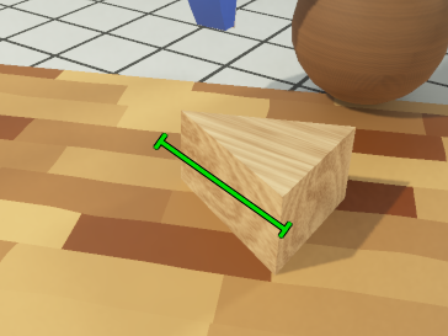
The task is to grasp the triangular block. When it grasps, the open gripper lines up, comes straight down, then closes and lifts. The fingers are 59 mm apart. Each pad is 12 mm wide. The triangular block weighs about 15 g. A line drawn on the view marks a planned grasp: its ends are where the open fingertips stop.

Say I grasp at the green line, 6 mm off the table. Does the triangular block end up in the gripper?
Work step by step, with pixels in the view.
Open fingertips: (160, 141) and (285, 229)
Way in: a finger hits the triangular block at (309, 167).
Answer: No
